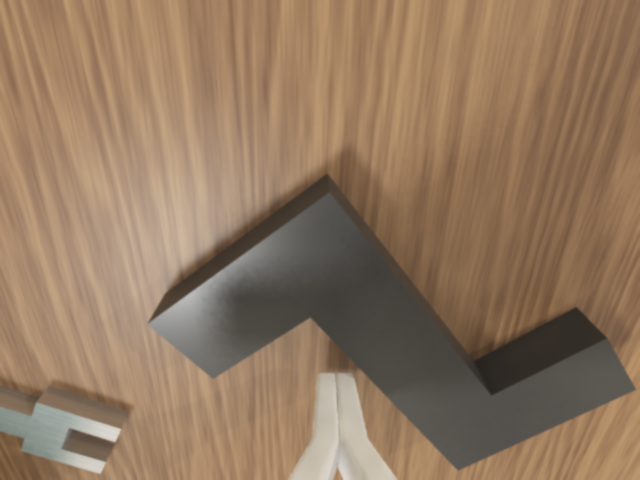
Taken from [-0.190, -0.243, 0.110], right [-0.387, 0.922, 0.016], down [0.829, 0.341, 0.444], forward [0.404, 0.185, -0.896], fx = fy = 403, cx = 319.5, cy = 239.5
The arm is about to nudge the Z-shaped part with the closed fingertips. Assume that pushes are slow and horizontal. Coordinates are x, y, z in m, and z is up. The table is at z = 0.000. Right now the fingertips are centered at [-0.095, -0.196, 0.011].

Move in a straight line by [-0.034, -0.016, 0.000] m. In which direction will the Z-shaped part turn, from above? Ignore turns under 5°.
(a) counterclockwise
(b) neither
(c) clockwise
c

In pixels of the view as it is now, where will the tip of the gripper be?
[332, 296]

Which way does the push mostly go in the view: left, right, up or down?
up

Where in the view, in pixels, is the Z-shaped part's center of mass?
[401, 341]
